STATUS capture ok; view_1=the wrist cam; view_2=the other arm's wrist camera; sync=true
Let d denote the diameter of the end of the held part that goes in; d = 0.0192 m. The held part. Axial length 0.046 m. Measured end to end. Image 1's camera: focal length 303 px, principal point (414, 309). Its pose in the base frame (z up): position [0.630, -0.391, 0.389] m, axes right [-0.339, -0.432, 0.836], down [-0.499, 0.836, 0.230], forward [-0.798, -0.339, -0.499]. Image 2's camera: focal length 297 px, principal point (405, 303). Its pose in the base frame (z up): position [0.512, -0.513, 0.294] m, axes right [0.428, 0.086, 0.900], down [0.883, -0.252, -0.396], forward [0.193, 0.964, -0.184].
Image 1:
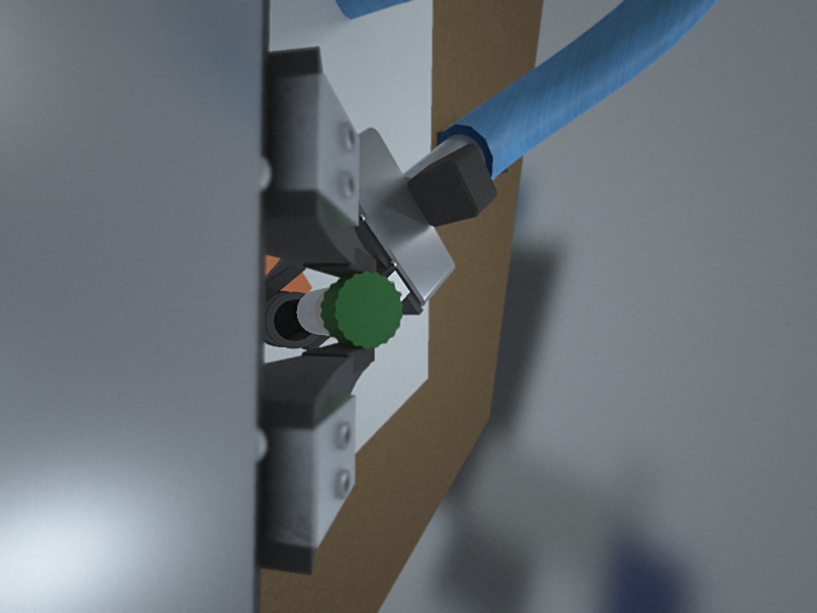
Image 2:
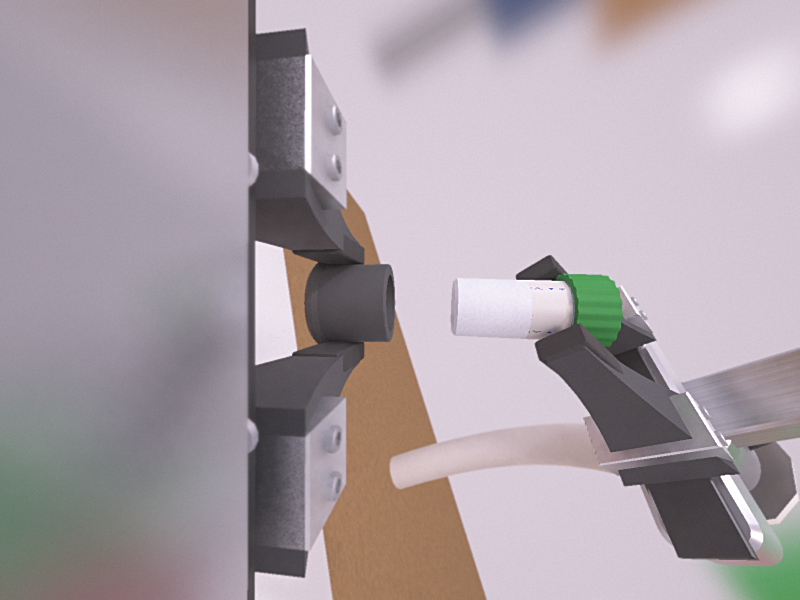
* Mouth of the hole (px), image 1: (296, 320)
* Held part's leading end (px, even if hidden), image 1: (318, 312)
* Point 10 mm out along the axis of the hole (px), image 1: (303, 320)
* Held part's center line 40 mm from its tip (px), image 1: (361, 310)
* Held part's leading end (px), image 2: (452, 306)
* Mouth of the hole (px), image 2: (390, 303)
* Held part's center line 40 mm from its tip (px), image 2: (578, 311)
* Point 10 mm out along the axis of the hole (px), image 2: (418, 303)
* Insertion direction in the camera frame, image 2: [-1.00, 0.00, 0.09]
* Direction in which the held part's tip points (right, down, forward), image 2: [-1.00, -0.04, 0.09]
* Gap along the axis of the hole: 2.2 cm
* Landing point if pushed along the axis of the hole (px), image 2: (388, 306)
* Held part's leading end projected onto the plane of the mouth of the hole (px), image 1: (302, 311)

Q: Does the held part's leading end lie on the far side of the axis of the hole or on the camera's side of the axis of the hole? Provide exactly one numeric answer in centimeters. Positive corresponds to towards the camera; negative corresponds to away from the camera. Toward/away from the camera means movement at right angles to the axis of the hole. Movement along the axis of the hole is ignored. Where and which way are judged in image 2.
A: 0.5

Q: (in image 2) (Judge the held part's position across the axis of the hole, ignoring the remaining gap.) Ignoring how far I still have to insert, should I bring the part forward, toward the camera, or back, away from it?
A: I should bring it back.

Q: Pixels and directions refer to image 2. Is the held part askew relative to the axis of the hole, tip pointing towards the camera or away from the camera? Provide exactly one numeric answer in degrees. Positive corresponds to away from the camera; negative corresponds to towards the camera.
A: -0.1

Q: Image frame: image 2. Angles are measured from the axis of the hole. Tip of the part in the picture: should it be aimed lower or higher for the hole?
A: lower

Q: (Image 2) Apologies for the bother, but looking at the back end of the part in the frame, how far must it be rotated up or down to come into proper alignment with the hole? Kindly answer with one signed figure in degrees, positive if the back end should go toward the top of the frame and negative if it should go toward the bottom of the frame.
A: +2.1°

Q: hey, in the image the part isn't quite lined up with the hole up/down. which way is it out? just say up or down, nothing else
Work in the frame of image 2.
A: down

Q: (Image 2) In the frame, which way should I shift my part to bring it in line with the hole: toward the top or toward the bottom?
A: top
